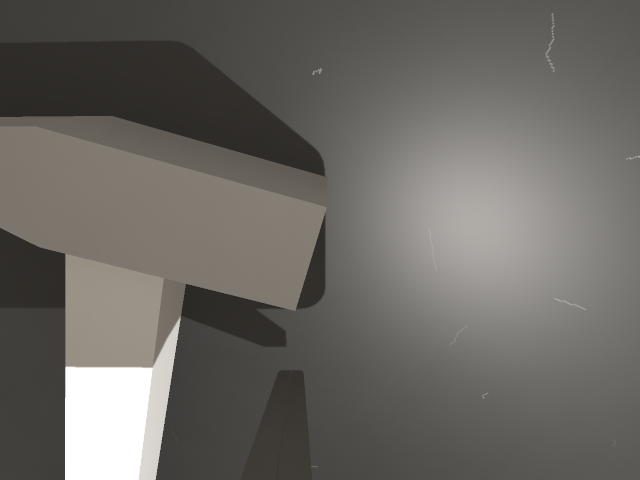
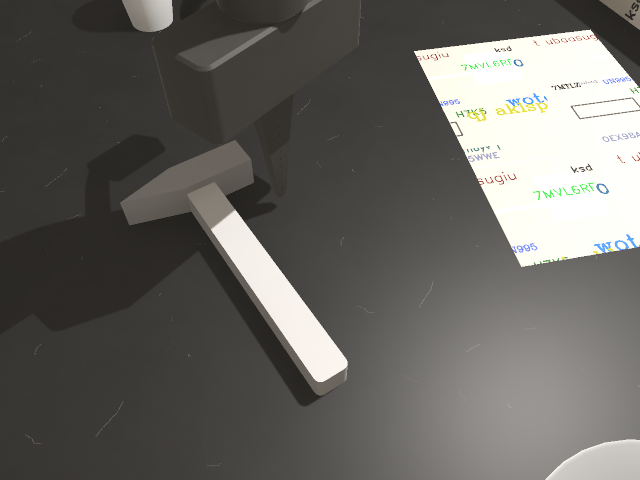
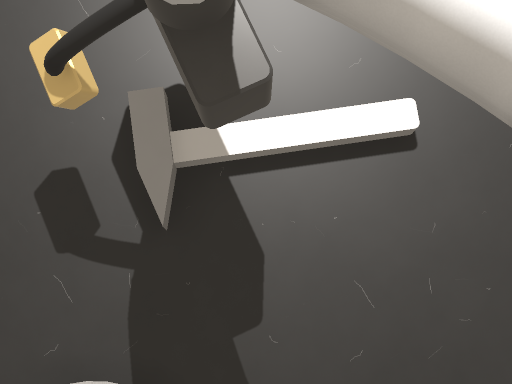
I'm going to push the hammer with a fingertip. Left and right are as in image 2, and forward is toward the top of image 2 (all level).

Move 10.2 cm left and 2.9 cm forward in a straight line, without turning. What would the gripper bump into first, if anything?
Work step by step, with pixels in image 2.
Path of the gripper's tip: [280, 194] to [165, 170]
Height above the table: 1.4 cm to 1.4 cm
After 4.2 cm, a finger hits the hammer at [234, 166].
Answer: The hammer
